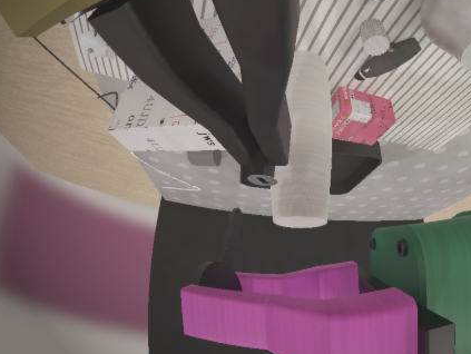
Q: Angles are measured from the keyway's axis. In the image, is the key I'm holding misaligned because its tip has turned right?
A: Yes
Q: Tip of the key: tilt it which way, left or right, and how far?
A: 5° to the left
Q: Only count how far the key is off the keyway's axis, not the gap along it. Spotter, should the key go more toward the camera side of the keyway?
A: Yes
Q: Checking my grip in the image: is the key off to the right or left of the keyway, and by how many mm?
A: Left, 8.7 mm
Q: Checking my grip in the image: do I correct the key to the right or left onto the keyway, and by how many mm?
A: Right, 8.7 mm
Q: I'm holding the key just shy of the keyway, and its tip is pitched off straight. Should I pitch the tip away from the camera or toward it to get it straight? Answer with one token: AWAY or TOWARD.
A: TOWARD
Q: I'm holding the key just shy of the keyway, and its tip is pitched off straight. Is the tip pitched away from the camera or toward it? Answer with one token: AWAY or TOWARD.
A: AWAY
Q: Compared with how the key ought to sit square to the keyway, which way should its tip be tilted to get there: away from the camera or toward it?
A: Toward it
